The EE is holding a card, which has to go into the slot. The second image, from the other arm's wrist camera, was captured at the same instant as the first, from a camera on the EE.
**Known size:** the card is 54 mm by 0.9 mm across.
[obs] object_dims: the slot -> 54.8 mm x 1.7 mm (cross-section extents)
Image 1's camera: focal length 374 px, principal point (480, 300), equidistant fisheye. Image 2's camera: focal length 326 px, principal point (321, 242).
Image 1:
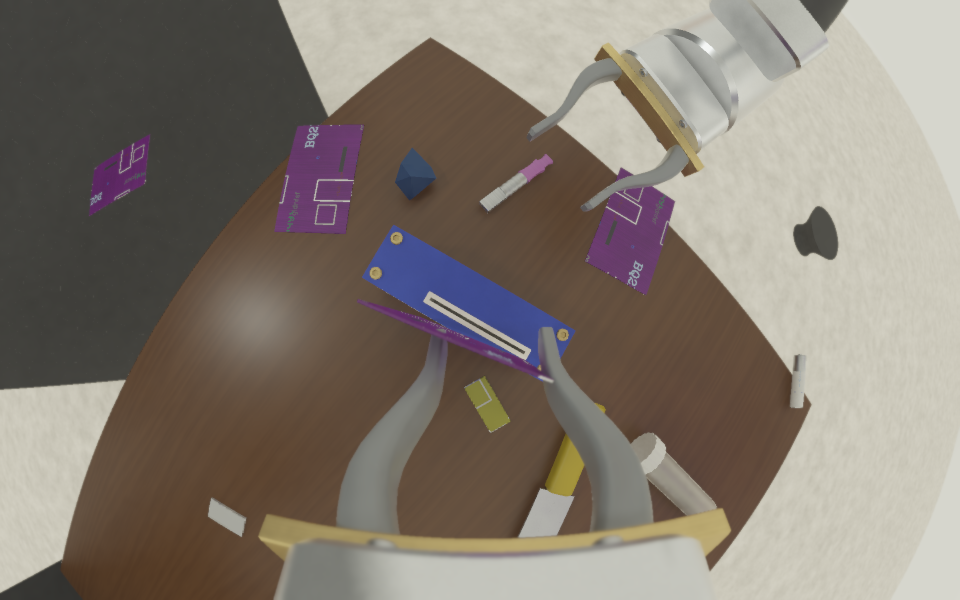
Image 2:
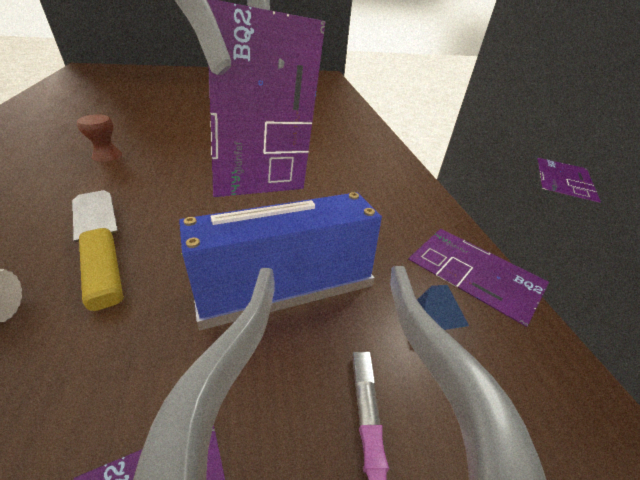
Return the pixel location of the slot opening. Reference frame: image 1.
(477, 326)
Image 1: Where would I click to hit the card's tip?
(471, 339)
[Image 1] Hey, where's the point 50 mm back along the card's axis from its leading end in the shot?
(463, 340)
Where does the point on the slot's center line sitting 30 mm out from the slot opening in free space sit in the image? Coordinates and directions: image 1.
(482, 328)
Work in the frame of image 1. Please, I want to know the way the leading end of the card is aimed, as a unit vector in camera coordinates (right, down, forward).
[0.03, 0.10, 0.99]
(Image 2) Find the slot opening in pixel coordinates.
(265, 210)
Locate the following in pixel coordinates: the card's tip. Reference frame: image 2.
(261, 192)
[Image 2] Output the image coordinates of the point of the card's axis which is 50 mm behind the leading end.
(266, 99)
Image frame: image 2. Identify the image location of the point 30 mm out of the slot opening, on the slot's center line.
(261, 160)
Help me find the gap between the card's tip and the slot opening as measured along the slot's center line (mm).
7.9 mm
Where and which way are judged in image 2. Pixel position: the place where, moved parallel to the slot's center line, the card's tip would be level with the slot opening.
(262, 204)
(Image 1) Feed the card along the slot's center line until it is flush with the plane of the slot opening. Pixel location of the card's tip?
(470, 338)
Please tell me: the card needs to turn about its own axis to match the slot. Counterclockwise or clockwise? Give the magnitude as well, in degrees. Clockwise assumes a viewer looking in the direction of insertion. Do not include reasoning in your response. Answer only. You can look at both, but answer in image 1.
Clockwise, 8°
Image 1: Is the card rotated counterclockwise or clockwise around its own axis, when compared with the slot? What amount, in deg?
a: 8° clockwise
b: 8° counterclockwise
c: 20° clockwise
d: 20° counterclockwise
b
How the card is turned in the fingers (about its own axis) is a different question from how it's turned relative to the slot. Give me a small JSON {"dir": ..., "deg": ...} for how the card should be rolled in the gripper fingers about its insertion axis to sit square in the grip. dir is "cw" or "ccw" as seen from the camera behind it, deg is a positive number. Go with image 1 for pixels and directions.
{"dir": "ccw", "deg": 23}
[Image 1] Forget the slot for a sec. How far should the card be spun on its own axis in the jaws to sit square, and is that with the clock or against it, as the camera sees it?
23 degrees against the clock
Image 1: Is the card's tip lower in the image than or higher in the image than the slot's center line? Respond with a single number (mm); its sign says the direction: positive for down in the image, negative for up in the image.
5.9
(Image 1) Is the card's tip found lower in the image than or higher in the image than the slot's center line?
Lower
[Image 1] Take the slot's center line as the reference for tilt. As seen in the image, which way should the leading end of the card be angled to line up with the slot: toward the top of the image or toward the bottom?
top
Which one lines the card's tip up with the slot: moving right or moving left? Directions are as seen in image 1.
Right
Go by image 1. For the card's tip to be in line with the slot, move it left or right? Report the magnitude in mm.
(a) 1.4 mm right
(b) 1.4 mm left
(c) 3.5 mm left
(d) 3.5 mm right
d
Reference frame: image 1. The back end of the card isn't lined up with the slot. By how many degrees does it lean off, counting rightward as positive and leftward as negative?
-6°
